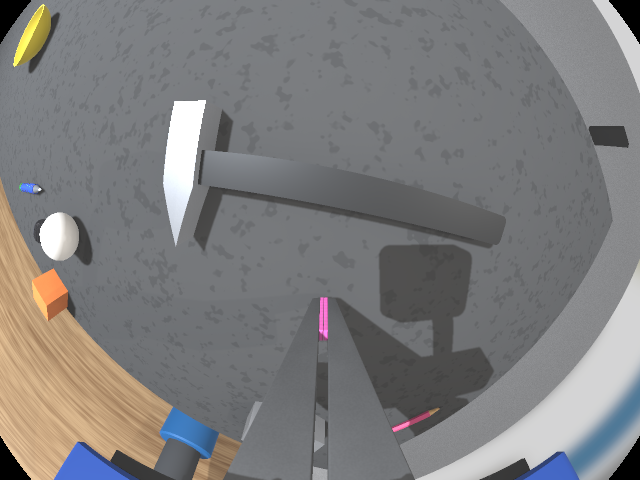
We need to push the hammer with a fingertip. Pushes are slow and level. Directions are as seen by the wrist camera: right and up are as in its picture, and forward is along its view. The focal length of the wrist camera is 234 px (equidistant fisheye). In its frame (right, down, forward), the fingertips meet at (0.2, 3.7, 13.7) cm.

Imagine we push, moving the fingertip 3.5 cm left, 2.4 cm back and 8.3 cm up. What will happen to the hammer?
It slides, and turns counterclockwise by about 30° (seen from above).

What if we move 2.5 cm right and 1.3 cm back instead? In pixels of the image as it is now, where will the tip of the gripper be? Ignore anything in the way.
(368, 306)

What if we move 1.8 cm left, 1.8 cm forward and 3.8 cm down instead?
(297, 345)

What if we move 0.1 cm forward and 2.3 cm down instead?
(323, 336)

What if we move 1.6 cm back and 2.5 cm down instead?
(324, 350)

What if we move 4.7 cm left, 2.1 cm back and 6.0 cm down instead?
(247, 397)
